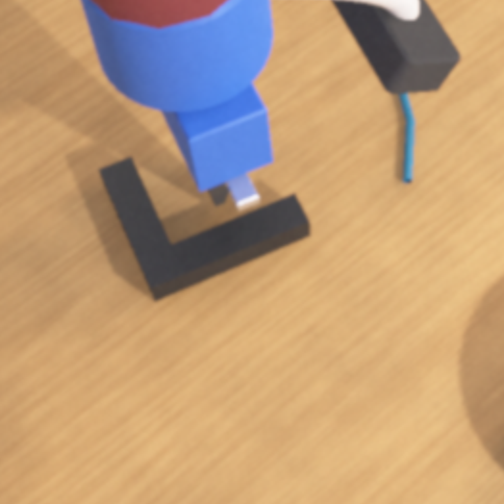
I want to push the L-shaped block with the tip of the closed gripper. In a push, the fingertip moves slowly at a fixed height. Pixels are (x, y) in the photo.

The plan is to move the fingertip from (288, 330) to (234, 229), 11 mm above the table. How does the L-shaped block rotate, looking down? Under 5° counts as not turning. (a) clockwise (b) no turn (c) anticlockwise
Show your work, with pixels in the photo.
In the photo, it goes mostly up.
The center of mass is at (189, 233).
The push's line passes right of the center of mass.
Pushing up, right of the center of mass, turns it counterclockwise.
Answer: c
